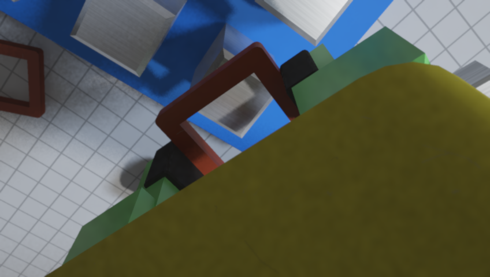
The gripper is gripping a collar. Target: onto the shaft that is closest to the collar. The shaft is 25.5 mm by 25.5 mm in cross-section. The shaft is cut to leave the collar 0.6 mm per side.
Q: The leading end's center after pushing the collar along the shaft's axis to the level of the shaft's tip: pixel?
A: (243, 98)
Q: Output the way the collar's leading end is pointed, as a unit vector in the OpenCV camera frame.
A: [0.01, -0.49, 0.87]
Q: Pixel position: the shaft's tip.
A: (232, 98)
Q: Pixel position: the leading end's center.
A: (243, 124)
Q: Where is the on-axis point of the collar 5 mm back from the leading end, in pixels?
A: (243, 132)
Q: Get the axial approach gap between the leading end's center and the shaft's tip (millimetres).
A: 20.3 mm
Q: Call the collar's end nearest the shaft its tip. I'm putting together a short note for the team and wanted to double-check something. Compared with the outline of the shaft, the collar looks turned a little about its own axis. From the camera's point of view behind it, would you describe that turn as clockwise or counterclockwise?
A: Clockwise
